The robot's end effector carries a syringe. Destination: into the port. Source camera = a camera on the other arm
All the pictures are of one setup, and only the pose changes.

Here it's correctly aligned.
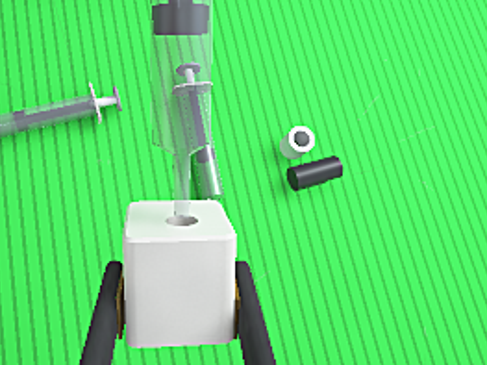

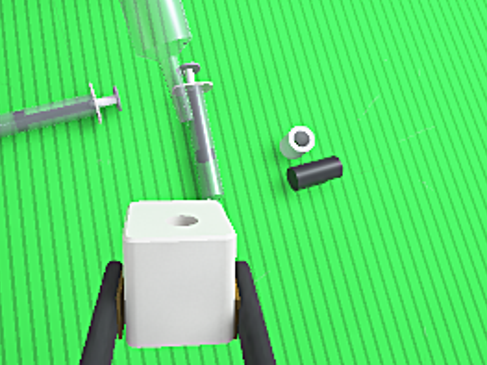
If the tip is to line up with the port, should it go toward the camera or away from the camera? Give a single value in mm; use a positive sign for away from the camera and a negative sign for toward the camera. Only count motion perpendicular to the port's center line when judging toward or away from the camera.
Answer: -4
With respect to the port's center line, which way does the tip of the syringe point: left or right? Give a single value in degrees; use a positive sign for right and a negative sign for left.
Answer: +17
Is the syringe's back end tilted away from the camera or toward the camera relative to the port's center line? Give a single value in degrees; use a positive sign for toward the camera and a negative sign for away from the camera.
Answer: -4
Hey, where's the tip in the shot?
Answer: (186, 120)
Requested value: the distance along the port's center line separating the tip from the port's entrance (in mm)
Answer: 25 mm

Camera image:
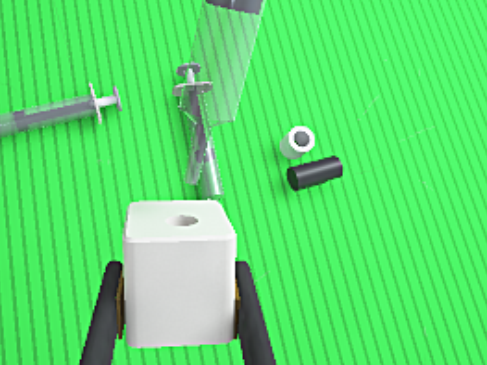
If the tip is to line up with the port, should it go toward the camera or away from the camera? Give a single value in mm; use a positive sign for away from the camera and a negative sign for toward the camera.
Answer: -7
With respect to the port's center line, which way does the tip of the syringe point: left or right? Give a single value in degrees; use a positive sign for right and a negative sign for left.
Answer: -13
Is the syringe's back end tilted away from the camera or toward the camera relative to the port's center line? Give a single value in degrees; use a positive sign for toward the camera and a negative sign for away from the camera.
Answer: +5
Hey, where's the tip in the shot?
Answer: (190, 181)
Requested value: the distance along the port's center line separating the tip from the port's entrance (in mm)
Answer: 9 mm

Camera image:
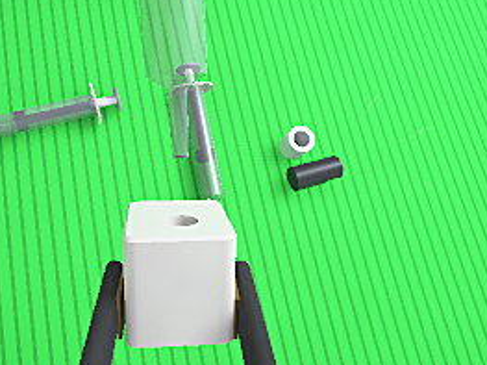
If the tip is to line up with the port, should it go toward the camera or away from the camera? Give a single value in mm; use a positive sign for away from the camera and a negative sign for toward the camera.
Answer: +5
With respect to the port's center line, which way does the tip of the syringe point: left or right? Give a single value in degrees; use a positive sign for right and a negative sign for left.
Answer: +3
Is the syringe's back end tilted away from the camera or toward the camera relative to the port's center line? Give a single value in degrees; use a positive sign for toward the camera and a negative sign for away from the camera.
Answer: -3
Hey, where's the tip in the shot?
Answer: (180, 157)
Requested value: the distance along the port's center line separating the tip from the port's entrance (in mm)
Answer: 18 mm
